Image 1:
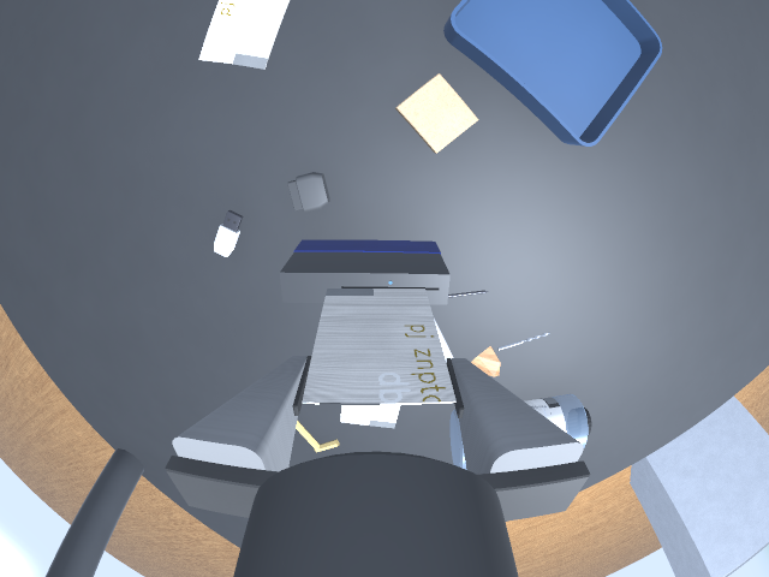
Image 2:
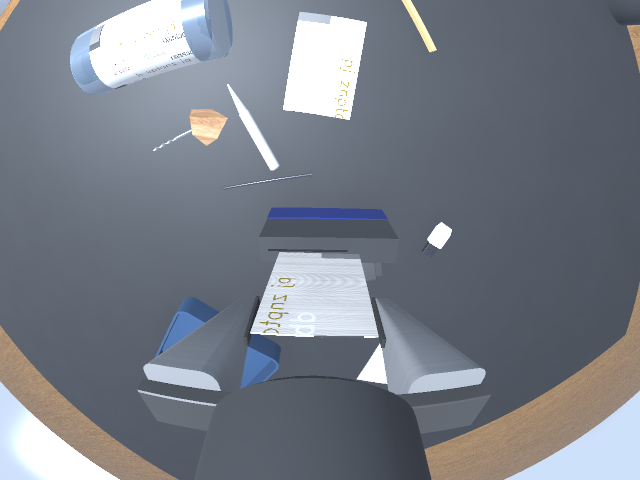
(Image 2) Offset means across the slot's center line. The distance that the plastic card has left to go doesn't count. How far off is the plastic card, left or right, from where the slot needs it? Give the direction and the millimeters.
7.8 mm right

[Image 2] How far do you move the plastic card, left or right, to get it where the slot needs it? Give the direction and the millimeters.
7.8 mm left

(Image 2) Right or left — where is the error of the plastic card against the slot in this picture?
Right

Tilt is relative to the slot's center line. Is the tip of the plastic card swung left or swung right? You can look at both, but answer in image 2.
It's swung right.

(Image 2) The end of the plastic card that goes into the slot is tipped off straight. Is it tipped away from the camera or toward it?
away

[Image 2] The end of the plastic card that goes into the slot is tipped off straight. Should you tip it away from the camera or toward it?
toward

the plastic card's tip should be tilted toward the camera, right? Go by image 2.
yes
